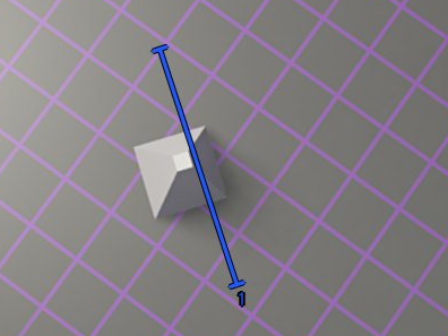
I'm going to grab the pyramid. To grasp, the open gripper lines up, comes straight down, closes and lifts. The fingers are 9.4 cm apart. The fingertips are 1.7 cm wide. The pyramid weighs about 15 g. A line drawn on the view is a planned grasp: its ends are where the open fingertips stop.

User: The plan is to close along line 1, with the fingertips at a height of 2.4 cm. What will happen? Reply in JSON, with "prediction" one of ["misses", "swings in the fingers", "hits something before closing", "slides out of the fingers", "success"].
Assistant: {"prediction": "success"}
